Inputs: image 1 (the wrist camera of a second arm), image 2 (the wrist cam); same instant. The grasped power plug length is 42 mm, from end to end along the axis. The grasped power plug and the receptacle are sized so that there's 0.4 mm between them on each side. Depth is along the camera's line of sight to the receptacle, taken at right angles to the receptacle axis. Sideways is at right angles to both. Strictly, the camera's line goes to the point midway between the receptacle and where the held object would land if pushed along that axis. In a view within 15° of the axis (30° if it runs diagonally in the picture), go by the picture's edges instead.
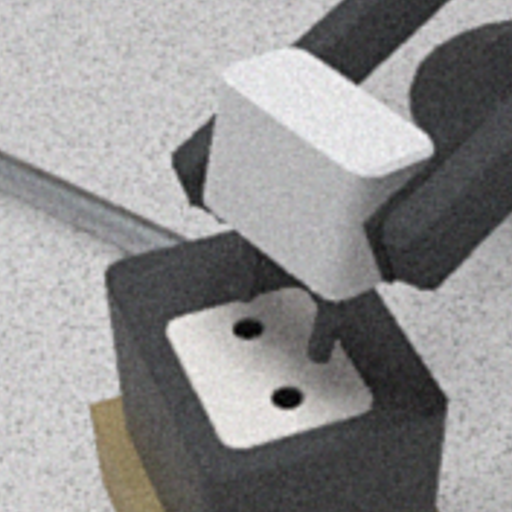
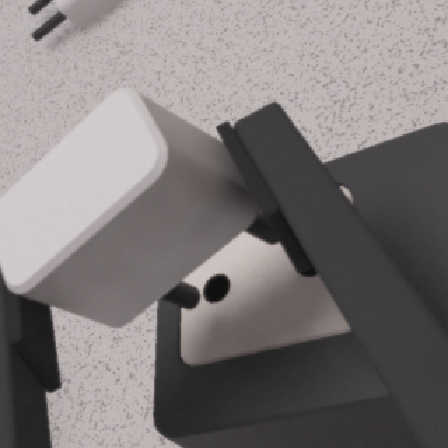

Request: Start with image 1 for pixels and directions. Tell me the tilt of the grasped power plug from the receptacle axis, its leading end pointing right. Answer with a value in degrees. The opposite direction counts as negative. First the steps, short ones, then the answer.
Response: Leading end at (279, 327)
30 mm back along its center line: (313, 176)
If it were straight, that would be at (277, 181)
The difference has a component of 35.5 px right
At about 6.39 px/mm, that's 35.5 / 6.39 = 5.6 mm
Its rear end leans asin(5.6 / 30) = 11° that way, so its leading end points left
=> -11
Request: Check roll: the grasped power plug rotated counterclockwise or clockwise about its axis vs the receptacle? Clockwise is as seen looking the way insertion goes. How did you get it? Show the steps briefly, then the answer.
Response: Across its leading end, its midline runs from (234, 290) to (326, 364)
Matched to the receptacle, that would run from (255, 285) to (305, 370)
So it's rolled about 22° counterclockwise
=> counterclockwise
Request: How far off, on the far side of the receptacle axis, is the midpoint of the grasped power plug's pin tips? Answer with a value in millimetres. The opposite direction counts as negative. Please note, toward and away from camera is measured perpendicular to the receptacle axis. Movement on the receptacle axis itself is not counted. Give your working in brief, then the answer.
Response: Image 1: leading end at (279, 327), receptacle at (267, 362)
Image 2: leading end at (232, 266), receptacle at (262, 275)
Let g be the gap along the axis, d the offset away from image 1's camera, and s the offset to the right in image 1
s ≈ 2.3 mm
In image 1 it looks 6.0 mm out along the axis: 0.73 g + 0.69 d = 6.0
In image 2 it looks 4.6 mm out along the axis: 0.68 g - 0.66 d - 0.33 s = 4.6
Solving: g = 8.1 mm, d = 0.2 mm
=> +0.2
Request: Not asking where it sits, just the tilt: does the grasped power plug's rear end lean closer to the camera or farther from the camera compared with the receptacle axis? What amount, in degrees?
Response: 4° farther
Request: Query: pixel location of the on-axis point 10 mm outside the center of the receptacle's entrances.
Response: (266, 319)
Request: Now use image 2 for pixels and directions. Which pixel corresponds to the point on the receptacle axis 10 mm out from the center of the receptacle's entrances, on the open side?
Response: (229, 249)
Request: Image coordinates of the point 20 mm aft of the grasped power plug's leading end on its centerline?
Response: (160, 232)
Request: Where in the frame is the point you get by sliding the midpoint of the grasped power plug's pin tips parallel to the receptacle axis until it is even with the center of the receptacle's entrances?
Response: (259, 287)
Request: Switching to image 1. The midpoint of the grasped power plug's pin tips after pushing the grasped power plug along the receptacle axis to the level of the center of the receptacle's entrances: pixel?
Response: (280, 361)
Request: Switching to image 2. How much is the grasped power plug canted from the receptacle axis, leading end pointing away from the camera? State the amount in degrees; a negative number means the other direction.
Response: +8
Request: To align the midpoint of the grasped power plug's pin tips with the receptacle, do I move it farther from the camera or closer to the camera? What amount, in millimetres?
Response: 1.2 mm farther
